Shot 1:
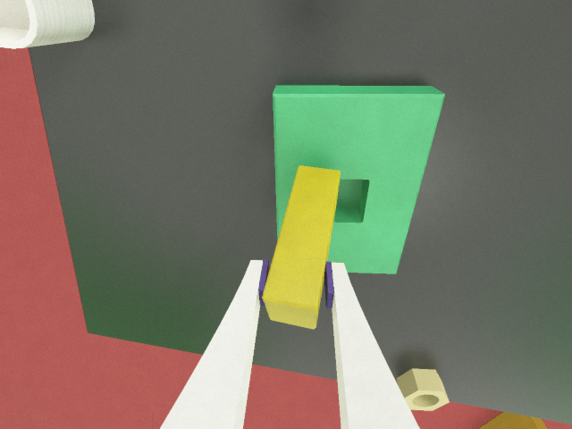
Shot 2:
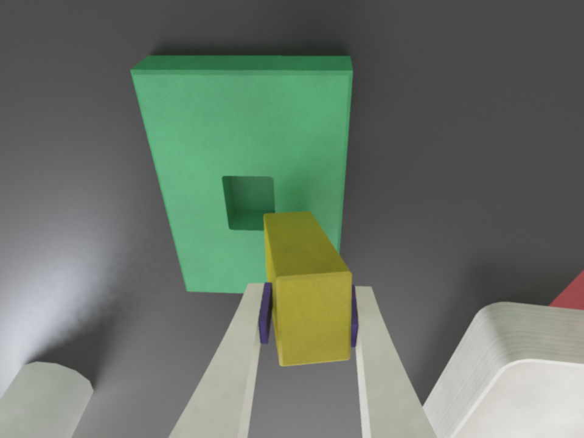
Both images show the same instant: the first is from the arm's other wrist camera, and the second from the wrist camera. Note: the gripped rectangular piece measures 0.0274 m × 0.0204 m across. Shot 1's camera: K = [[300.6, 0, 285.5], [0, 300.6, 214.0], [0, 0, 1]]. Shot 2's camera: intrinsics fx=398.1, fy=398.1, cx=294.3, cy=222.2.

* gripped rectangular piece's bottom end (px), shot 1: (318, 185)
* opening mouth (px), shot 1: (346, 201)
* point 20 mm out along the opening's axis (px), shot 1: (351, 222)
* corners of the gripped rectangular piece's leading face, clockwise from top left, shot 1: (300, 165), (338, 170), (335, 202), (301, 197)
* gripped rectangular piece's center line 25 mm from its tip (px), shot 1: (310, 225)
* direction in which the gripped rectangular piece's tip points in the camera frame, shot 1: [0.22, -0.81, 0.55]
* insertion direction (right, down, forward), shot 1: [0.05, -0.56, 0.83]
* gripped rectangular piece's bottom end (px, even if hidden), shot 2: (288, 242)
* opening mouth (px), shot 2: (250, 204)
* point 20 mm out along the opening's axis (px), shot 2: (242, 234)
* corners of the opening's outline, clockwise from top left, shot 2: (221, 175), (273, 176), (276, 231), (229, 229)
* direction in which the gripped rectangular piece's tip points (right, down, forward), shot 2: [-0.12, -0.27, 0.95]
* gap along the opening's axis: 7.4 mm
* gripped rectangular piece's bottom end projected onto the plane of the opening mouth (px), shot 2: (289, 231)
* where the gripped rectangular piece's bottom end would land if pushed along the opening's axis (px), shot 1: (318, 178)
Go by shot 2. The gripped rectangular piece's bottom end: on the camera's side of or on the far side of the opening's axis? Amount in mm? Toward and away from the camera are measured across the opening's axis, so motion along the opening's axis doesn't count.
10.9 mm to the far side
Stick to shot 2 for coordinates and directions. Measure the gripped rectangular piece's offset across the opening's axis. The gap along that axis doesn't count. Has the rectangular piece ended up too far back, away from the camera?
Yes
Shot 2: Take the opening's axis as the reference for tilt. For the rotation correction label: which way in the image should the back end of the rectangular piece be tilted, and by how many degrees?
Left, 6°
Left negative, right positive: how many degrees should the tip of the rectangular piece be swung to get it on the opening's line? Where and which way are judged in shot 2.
6°
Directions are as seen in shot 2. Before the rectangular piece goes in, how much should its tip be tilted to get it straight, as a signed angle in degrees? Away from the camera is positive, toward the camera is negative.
-23°
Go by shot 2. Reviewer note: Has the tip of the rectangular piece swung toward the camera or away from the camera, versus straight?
The tip has swung 23° away from the camera.
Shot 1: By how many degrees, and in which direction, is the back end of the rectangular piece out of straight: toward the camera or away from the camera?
19°, away from the camera
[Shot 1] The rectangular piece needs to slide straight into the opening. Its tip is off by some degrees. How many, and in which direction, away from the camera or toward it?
19 degrees, toward the camera.
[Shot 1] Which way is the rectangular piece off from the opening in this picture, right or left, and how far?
Left, 13.4 mm
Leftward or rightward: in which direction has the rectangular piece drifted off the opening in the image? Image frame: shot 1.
Leftward
